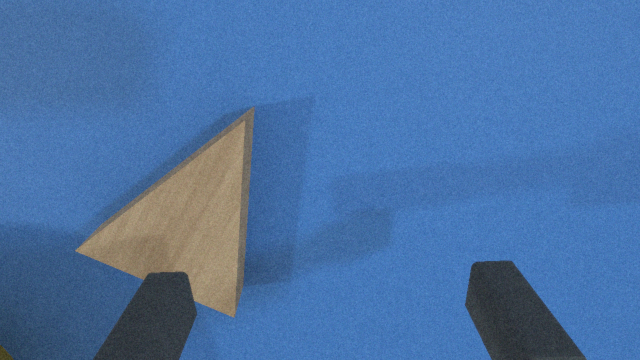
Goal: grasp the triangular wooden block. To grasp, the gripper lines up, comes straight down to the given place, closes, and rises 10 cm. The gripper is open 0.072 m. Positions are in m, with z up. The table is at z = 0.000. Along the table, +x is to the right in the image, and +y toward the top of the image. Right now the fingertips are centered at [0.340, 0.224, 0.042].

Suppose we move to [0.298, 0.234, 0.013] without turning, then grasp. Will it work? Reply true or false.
true

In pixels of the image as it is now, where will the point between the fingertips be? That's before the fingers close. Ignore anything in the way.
[198, 201]

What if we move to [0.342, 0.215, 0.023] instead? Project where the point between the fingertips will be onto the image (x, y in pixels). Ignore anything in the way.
[335, 268]

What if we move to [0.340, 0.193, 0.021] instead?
[327, 316]

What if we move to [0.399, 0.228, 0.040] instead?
[555, 270]

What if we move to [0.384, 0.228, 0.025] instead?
[476, 239]

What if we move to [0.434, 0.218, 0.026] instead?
[633, 268]

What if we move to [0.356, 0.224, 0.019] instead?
[379, 240]
